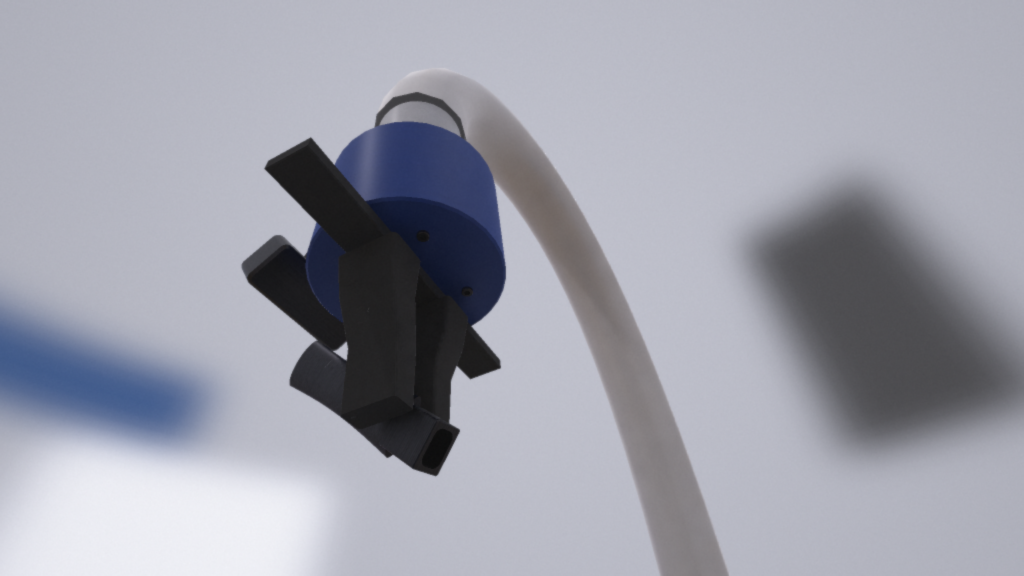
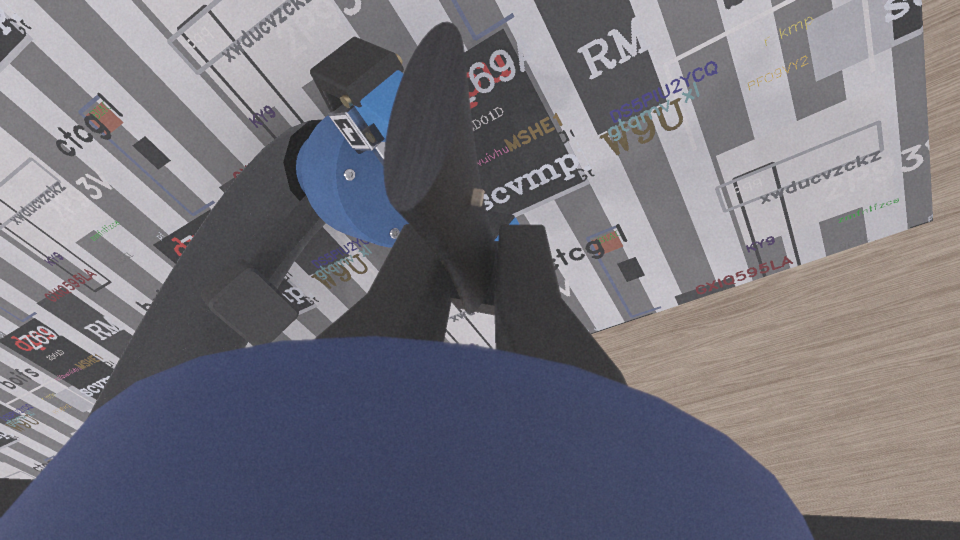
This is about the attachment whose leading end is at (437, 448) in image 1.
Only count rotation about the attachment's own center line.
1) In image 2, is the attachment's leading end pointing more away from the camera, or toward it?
Away
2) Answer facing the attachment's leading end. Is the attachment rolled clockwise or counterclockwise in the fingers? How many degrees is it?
Counterclockwise, 10°
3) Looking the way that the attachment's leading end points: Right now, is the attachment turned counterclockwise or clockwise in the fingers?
Clockwise
